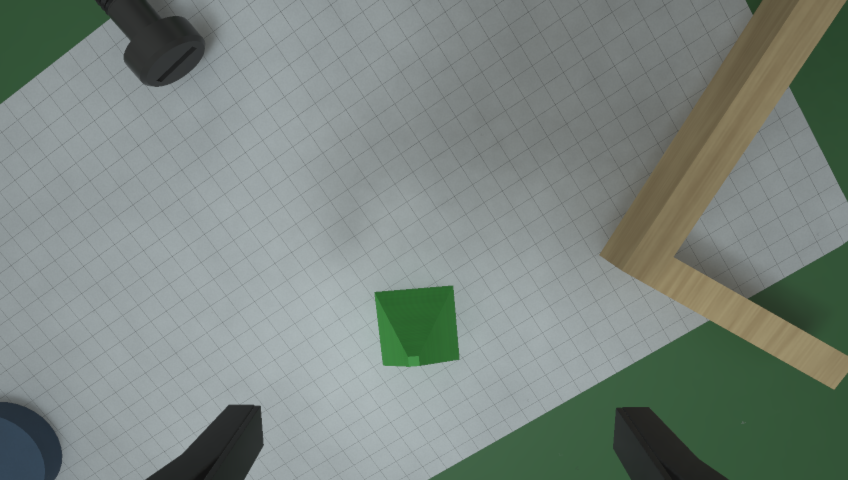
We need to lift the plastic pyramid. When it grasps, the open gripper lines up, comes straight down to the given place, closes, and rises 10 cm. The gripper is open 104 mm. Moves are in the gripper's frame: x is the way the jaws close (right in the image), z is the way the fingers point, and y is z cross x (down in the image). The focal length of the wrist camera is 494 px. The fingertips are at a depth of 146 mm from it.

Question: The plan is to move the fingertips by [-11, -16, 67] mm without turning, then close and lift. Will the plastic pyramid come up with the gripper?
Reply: No.

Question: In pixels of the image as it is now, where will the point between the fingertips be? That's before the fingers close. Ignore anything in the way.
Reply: [409, 303]

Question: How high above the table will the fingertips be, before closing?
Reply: 24 mm

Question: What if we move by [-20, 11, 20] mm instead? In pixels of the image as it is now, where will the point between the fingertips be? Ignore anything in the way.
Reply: [379, 422]

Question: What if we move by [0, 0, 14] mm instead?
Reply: [436, 401]

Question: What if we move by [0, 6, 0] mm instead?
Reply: [436, 443]

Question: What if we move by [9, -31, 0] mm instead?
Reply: [469, 326]

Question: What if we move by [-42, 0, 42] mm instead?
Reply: [327, 364]

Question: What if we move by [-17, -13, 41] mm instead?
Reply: [391, 332]
